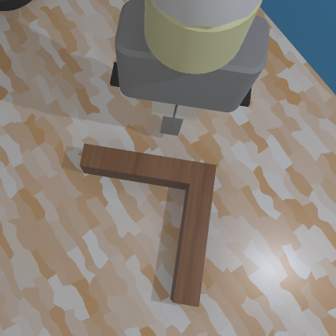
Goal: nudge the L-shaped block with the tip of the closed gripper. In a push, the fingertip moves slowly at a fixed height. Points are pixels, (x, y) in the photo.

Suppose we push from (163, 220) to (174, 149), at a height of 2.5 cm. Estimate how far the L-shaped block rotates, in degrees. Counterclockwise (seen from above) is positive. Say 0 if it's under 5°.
0
